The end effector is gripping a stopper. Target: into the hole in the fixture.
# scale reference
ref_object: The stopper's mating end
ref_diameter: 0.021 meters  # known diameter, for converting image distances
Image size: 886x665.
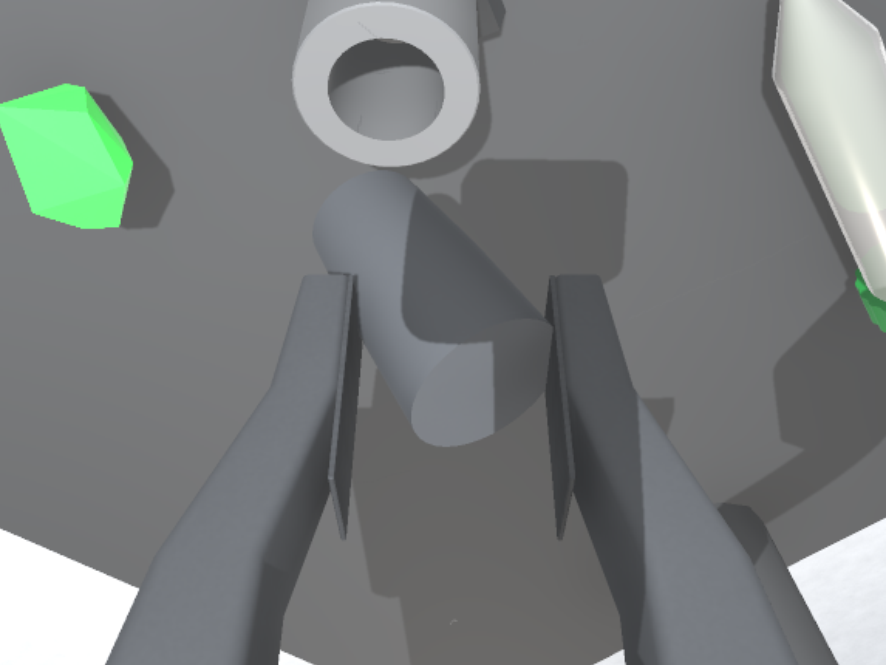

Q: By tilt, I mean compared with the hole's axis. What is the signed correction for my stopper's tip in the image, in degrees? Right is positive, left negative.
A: 28°
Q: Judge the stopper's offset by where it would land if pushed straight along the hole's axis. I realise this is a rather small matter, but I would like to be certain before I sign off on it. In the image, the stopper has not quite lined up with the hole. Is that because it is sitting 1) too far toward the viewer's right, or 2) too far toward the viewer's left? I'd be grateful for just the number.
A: 2
